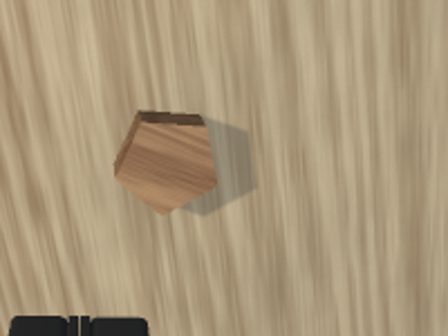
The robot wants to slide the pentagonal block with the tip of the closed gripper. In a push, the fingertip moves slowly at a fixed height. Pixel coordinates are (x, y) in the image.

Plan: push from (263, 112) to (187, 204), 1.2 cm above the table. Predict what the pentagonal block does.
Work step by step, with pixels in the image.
In the image, it goes mostly down.
The center of mass is at (166, 159).
The push's line passes right of the center of mass.
Pushing down, right of the center of mass, turns it clockwise.
Answer: It slides, and turns clockwise by about 35° (seen from above).
